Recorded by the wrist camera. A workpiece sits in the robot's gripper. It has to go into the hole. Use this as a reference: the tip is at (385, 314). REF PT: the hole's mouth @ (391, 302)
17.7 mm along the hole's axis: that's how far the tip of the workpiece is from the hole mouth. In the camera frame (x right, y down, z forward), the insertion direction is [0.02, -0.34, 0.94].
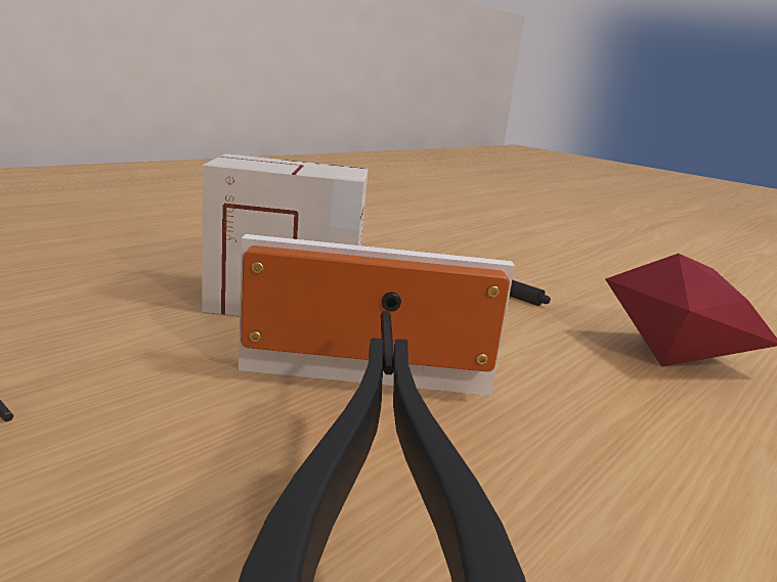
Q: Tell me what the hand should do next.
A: Tilt the workpiece's back end 2° left, pivoting on its tip. Roll it 5° clockwise, as seen from its back end. Shift the workpiece 1.8 mm right and 2.3 mm away from the camera. Then guide it straight in.
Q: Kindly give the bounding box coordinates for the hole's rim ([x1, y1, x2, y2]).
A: [385, 297, 396, 307]
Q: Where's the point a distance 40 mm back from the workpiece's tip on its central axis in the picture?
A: (388, 369)
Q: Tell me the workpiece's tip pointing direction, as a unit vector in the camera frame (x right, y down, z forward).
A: [-0.01, -0.35, 0.94]
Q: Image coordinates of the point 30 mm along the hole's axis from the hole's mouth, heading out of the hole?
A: (390, 336)
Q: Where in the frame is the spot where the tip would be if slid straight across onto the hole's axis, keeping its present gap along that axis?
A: (391, 321)
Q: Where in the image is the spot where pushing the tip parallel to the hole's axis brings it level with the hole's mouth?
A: (386, 296)
